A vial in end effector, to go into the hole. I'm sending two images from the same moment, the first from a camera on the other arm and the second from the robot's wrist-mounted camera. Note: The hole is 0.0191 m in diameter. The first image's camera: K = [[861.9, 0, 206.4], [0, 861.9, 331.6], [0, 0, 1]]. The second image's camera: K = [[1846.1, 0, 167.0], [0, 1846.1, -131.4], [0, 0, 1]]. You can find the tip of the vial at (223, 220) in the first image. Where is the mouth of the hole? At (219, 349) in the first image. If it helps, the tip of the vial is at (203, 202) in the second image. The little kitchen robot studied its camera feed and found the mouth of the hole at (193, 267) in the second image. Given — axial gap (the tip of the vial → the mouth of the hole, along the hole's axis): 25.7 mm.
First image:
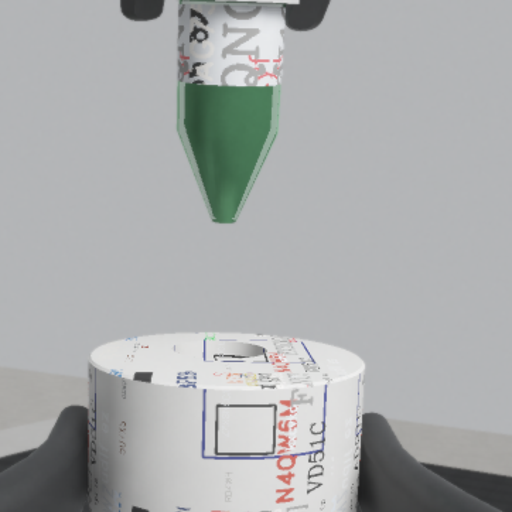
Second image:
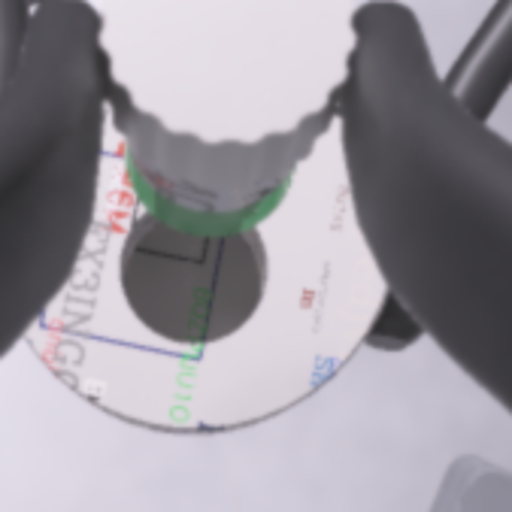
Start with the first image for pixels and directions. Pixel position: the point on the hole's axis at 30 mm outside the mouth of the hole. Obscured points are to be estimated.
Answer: (223, 197)
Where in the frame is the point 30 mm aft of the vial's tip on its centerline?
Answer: (230, 54)
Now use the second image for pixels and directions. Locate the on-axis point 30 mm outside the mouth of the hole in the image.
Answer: (196, 240)
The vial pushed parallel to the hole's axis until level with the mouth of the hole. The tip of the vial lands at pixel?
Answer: (201, 229)
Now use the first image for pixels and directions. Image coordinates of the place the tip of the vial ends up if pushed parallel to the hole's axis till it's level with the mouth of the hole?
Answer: (220, 354)
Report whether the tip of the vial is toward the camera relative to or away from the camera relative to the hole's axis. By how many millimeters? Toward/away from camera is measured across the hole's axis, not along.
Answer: Toward, 5 mm
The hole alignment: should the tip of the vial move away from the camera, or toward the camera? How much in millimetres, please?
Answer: Away, 5 mm
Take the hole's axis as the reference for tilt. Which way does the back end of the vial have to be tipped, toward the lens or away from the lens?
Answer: Away from the lens
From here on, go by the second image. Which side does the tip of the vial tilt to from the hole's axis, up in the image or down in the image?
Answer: Down
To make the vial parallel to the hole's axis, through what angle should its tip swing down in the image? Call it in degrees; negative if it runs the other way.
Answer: -11
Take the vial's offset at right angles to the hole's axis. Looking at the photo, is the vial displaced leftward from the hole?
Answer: No
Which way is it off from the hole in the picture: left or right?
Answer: Right
